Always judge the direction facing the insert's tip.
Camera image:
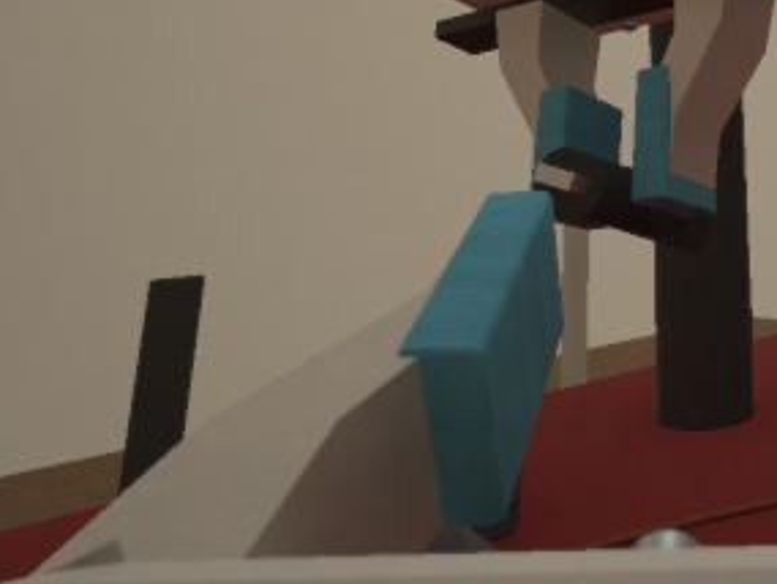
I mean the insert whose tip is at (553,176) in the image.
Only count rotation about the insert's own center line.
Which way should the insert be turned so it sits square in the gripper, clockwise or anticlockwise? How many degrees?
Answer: 19° anticlockwise
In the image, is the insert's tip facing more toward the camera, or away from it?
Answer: Toward
